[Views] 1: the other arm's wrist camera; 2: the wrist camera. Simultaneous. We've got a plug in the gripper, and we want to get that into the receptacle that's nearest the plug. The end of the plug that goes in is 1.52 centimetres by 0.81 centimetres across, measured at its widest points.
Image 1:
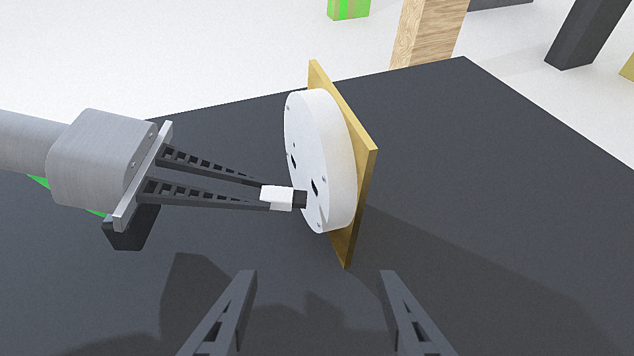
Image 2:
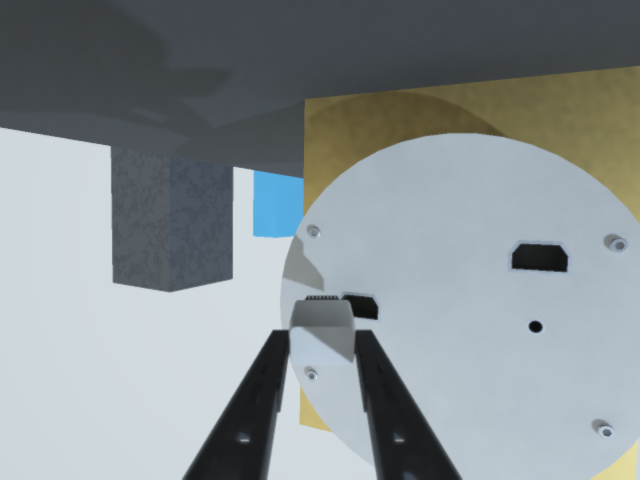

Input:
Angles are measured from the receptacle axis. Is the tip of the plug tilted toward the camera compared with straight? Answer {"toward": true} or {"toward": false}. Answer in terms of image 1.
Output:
{"toward": true}

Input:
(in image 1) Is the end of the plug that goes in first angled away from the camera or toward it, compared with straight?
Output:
toward

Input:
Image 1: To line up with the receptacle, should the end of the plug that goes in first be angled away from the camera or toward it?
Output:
away

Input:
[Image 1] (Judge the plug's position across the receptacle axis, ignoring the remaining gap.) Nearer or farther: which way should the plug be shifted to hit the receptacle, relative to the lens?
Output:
Farther

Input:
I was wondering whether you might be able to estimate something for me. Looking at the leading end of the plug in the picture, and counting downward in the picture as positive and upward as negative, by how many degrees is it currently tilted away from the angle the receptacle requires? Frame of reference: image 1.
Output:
+18°

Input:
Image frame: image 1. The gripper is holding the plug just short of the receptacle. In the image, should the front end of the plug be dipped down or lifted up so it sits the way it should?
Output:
up

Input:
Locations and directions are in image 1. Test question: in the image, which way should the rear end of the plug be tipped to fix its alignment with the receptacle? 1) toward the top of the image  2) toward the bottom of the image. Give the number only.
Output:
2

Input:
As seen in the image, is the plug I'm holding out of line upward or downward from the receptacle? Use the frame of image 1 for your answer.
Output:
downward

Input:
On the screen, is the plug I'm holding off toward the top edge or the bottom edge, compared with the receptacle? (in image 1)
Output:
bottom
